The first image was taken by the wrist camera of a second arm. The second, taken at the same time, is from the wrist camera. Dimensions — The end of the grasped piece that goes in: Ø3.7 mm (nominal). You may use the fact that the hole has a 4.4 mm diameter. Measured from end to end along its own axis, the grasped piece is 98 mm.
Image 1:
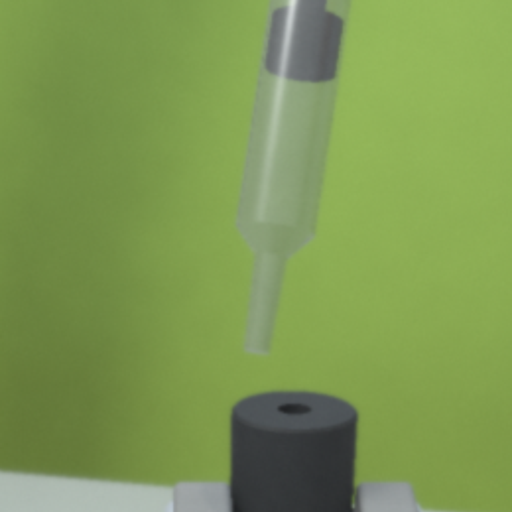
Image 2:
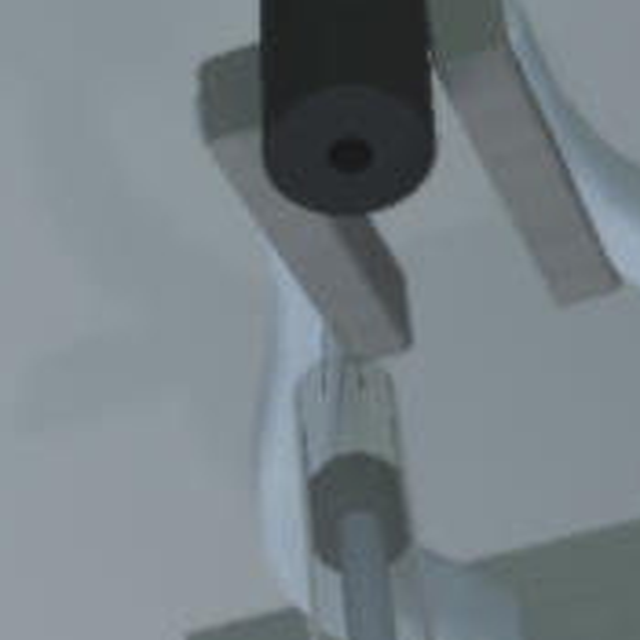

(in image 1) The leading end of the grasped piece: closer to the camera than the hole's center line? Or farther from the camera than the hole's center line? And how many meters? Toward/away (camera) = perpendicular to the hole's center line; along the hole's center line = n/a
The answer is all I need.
Closer, 0.0114 m
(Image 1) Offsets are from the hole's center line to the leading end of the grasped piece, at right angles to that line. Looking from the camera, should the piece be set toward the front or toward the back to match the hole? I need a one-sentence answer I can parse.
It should be set toward the back.
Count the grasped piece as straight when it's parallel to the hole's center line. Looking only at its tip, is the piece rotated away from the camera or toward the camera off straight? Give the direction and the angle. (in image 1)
Toward the camera, 21°
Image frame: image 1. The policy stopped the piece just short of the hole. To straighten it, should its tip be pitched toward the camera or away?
Its tip should be pitched away from the camera.
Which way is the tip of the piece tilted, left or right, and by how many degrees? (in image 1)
Left, 7 degrees
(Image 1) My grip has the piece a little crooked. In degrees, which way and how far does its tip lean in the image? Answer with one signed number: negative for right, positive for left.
7°
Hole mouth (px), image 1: (294, 409)
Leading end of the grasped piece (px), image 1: (256, 351)
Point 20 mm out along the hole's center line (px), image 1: (300, 251)
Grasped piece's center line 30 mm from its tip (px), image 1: (296, 92)
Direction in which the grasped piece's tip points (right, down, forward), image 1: [-0.15, 0.99, 0.04]
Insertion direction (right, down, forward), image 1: [0.00, 0.92, 0.39]
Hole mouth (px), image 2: (349, 155)
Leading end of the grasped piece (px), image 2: (337, 334)
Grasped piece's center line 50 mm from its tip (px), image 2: (368, 603)
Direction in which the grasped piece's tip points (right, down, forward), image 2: [0.02, -0.53, 0.85]
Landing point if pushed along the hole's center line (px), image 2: (334, 252)
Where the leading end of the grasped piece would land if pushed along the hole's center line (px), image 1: (254, 438)
